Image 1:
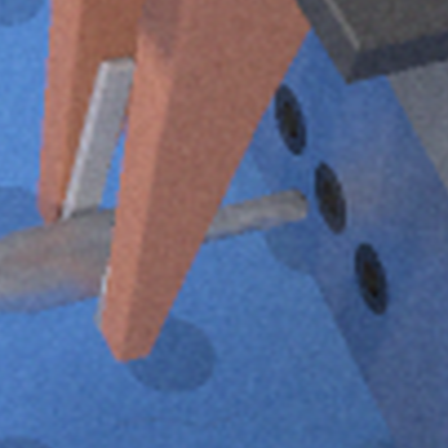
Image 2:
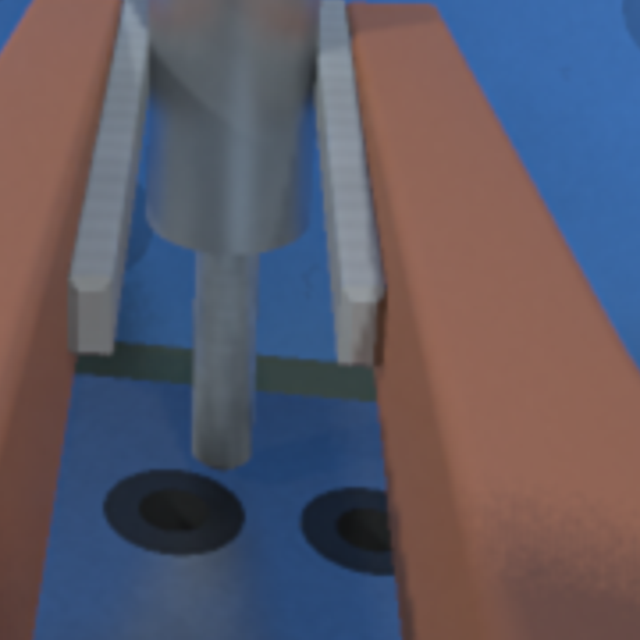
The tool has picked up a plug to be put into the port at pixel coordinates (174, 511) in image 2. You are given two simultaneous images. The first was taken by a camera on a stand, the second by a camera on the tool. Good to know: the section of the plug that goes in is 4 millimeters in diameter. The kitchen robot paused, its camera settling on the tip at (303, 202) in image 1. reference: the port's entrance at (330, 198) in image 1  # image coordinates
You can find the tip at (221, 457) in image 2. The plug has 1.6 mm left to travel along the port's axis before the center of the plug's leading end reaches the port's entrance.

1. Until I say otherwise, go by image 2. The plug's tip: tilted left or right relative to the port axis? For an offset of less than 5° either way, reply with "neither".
neither

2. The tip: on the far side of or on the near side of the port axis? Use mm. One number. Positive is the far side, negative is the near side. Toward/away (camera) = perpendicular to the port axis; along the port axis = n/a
+4

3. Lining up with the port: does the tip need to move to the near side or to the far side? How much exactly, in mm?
4 mm to the near side

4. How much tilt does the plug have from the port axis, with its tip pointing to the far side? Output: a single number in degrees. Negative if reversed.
+2
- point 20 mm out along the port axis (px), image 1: (180, 230)
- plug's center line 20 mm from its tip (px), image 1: (159, 238)
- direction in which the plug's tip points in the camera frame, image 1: [0.95, -0.20, 0.25]
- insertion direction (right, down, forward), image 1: [0.97, -0.18, 0.19]
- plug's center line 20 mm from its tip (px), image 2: (229, 185)
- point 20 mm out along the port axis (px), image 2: (197, 230)
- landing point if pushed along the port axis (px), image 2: (219, 478)
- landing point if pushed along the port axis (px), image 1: (315, 199)

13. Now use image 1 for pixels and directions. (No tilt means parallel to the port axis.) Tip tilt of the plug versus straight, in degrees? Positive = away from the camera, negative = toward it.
+3°

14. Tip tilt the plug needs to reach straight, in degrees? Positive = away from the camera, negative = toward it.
-3°
